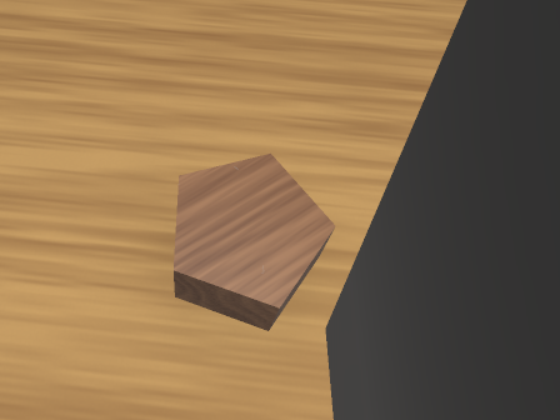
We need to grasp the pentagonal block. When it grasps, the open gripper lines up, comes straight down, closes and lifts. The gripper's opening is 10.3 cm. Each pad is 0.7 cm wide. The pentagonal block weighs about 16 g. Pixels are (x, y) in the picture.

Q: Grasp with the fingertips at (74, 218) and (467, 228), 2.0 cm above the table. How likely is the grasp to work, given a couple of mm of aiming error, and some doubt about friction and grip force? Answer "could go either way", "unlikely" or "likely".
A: could go either way
